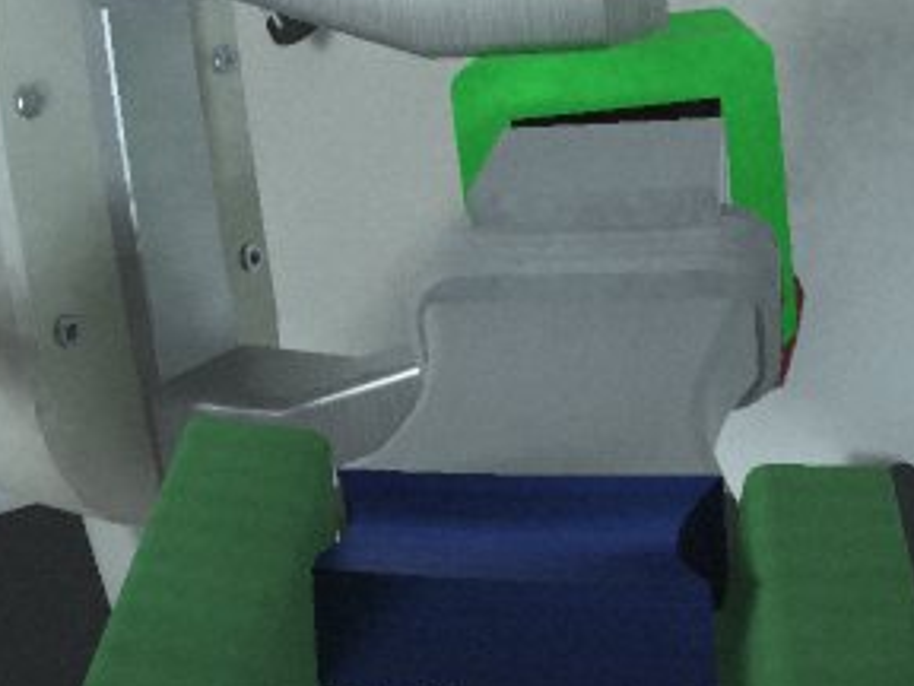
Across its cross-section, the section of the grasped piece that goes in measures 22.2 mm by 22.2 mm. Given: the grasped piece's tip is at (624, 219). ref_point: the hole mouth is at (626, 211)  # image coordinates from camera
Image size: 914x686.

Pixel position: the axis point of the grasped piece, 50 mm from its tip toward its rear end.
(533, 536)
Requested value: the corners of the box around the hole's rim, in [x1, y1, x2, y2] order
[510, 96, 739, 319]
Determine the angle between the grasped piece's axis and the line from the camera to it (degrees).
27 degrees
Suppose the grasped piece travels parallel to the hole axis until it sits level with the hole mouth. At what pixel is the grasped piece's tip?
(625, 194)
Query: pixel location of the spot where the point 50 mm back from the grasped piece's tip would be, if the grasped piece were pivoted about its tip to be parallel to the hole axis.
(621, 396)
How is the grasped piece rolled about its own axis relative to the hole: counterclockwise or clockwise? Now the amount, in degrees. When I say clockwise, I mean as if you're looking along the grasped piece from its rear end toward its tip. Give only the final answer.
clockwise, 1 degree
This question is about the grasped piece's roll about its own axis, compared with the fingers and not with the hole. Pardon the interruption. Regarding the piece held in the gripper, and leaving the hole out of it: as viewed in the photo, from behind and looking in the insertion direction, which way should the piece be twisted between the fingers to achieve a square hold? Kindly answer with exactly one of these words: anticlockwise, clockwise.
clockwise
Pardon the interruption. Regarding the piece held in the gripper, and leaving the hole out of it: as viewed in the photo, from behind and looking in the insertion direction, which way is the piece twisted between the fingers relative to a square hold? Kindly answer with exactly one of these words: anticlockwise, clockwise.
anticlockwise
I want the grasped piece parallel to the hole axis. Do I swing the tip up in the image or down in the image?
down
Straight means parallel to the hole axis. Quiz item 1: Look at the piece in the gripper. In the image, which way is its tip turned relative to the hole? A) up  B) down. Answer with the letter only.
A
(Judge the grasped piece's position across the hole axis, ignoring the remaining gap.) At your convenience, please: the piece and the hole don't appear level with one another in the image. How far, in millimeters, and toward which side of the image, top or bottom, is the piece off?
Toward the top, 1.9 mm
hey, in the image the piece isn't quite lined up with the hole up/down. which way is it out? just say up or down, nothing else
up
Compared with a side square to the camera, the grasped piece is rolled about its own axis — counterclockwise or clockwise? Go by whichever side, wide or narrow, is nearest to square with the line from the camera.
counterclockwise
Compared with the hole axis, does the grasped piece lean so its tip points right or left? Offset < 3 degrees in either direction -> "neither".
right
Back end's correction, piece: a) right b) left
a
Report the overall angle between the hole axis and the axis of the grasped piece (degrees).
15 degrees
